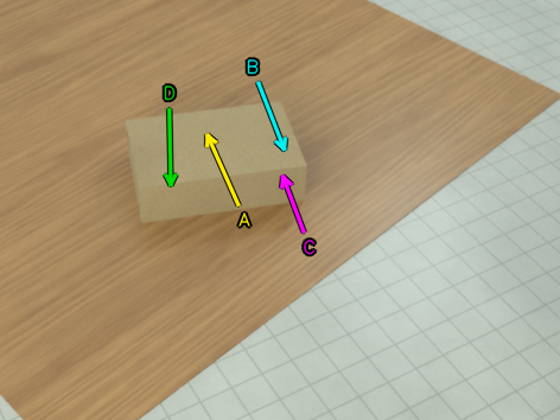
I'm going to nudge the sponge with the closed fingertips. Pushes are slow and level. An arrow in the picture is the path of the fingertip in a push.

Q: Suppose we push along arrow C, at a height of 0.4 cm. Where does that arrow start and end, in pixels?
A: From (303, 231) to (283, 176)

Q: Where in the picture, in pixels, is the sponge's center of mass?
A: (213, 159)

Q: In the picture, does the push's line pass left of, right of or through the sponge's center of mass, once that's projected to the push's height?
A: Right of it

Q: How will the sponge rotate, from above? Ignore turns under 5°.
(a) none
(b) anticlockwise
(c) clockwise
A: b
